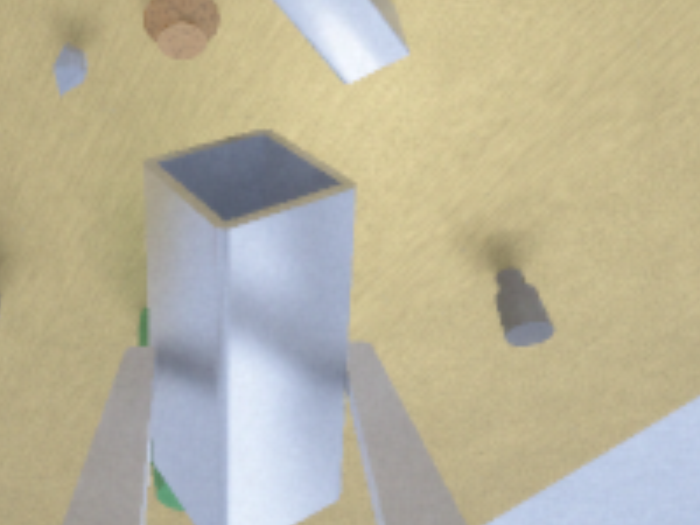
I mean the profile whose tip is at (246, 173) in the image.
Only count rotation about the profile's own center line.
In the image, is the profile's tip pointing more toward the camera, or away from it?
toward

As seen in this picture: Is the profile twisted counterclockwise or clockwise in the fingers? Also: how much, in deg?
counterclockwise, 30°

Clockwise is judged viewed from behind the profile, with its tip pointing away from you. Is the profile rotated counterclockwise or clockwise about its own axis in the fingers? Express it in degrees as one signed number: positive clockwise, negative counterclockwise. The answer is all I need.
+30

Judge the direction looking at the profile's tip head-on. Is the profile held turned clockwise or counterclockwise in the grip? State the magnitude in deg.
counterclockwise, 30°
